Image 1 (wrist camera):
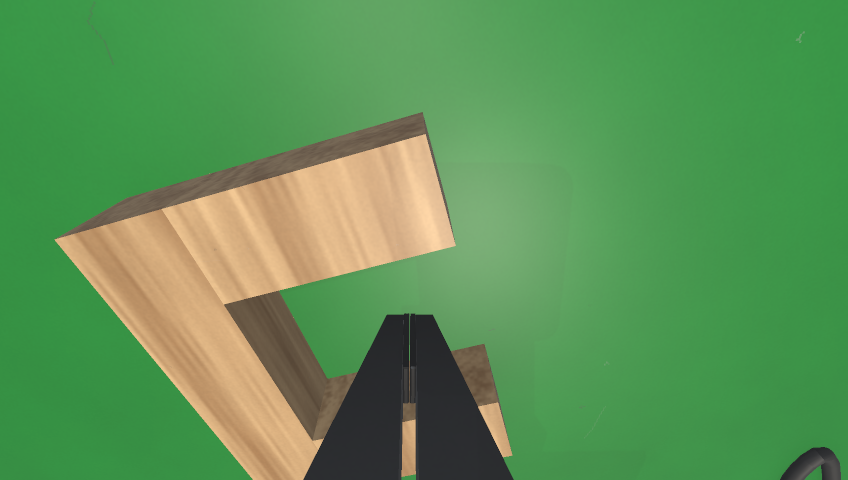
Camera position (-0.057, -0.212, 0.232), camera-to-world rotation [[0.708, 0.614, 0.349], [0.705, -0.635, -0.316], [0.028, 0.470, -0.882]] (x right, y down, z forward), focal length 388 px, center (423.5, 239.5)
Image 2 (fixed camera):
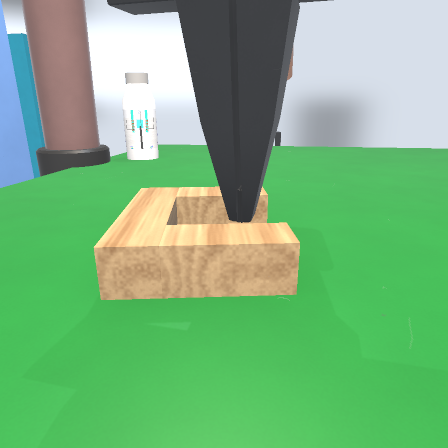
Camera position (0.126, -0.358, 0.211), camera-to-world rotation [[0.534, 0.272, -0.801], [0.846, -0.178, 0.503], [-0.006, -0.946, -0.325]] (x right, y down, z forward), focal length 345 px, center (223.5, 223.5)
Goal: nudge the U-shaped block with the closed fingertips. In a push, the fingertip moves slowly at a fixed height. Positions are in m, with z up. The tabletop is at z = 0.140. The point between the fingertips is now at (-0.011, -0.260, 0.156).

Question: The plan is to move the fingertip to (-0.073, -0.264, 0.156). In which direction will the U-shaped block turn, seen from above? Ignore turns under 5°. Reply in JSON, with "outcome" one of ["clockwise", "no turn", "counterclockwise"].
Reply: {"outcome": "counterclockwise"}
